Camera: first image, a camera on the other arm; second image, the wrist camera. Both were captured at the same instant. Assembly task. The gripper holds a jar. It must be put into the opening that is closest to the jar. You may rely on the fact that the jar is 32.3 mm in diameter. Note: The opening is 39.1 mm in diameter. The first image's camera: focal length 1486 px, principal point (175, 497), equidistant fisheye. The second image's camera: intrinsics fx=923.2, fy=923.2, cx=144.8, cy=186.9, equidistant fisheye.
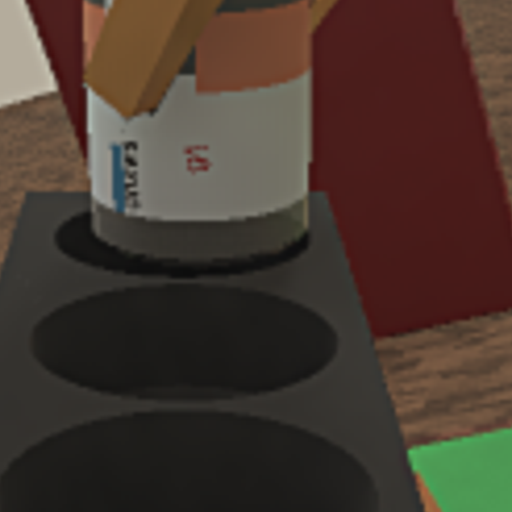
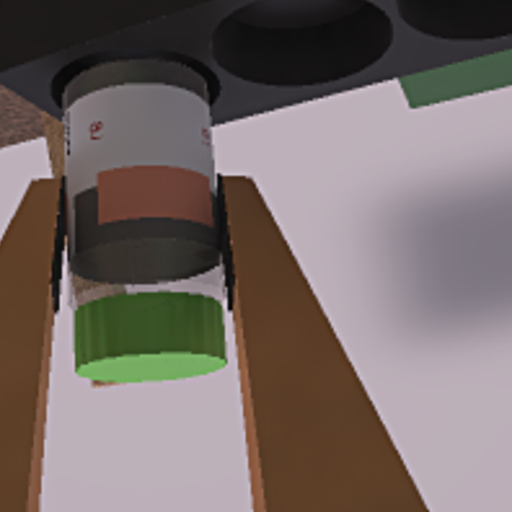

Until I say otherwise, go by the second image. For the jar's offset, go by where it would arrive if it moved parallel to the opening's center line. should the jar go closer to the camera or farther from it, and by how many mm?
farther from the camera, 3.2 mm
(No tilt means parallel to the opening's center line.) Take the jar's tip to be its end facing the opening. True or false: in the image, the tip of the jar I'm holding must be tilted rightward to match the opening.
True
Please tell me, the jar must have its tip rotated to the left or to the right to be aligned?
To the right.
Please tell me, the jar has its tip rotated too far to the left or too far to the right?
Too far to the left.
